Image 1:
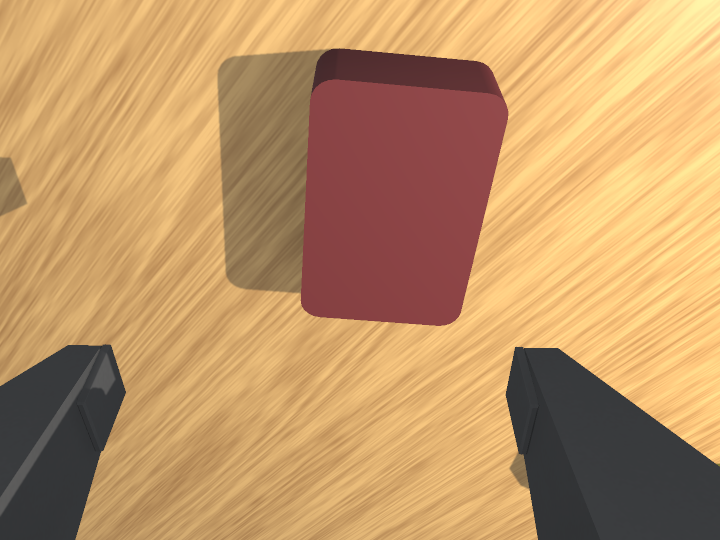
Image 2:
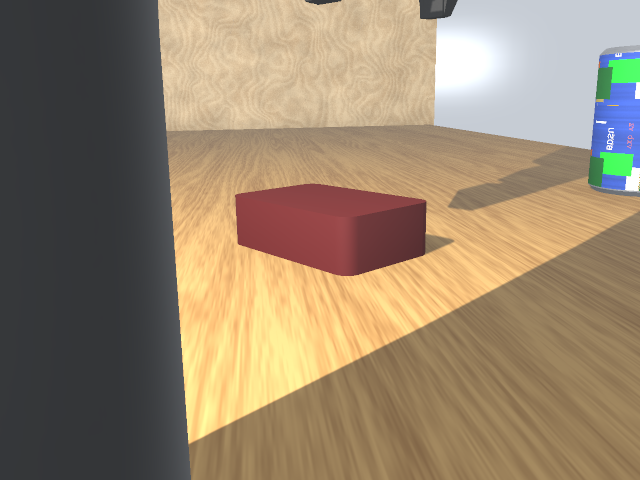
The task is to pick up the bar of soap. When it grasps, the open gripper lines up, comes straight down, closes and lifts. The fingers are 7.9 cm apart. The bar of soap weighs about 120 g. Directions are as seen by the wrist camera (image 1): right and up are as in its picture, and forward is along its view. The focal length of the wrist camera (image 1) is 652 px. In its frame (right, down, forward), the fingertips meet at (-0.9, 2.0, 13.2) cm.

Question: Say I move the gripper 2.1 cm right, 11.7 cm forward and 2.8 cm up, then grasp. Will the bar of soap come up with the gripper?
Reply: Yes

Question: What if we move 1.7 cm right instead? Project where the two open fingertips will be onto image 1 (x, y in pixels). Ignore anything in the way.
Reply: (204, 368) and (594, 370)

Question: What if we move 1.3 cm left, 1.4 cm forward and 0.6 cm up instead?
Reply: (85, 331) and (437, 333)

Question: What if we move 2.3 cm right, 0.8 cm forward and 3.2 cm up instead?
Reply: (237, 213) and (607, 214)

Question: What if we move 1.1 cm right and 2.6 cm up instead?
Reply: (172, 238) and (562, 240)

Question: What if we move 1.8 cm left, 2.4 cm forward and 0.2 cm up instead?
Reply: (81, 344) and (412, 346)

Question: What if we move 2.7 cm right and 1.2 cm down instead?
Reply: (254, 425) and (644, 428)

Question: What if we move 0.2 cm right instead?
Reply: (130, 368) and (521, 370)
